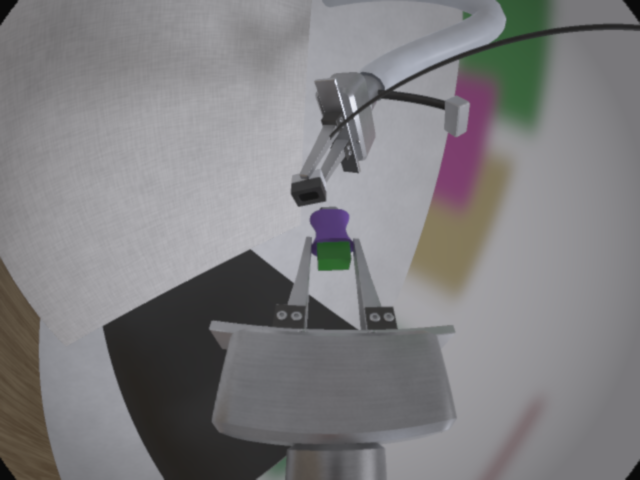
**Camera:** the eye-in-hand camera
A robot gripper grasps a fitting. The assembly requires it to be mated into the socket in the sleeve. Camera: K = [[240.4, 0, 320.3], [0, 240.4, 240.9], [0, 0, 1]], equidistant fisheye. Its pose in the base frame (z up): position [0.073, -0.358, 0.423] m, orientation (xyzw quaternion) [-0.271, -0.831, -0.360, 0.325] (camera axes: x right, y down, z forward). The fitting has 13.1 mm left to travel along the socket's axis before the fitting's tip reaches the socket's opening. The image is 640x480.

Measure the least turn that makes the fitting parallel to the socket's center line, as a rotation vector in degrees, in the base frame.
[-4, 4, 4]

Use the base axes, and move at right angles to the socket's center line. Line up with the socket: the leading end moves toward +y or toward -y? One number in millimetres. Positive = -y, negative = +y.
+7.0

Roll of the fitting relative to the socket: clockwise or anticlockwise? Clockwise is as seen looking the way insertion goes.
clockwise

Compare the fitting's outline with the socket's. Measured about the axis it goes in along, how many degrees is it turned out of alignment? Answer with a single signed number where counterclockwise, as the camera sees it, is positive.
-18 degrees

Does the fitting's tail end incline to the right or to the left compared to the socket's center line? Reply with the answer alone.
right

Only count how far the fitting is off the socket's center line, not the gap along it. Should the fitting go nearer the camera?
Yes

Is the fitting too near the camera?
No

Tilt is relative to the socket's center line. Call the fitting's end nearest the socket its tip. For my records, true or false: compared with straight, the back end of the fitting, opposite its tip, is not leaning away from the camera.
True

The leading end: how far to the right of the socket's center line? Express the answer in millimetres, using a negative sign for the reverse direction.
+17.7

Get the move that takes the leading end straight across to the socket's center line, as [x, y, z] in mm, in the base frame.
[11.3, -7.0, -12.1]

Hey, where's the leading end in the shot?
(328, 210)

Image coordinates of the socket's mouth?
(308, 197)

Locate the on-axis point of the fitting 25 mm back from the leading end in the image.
(330, 232)

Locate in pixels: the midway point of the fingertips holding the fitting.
(332, 241)

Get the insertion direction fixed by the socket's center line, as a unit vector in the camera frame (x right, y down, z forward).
[-0.01, -0.86, 0.51]

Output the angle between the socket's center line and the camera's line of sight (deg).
49

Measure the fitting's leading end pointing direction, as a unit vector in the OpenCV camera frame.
[-0.06, -0.80, 0.60]

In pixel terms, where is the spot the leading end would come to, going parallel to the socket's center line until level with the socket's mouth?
(328, 199)

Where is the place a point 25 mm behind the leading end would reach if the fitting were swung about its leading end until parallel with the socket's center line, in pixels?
(329, 234)
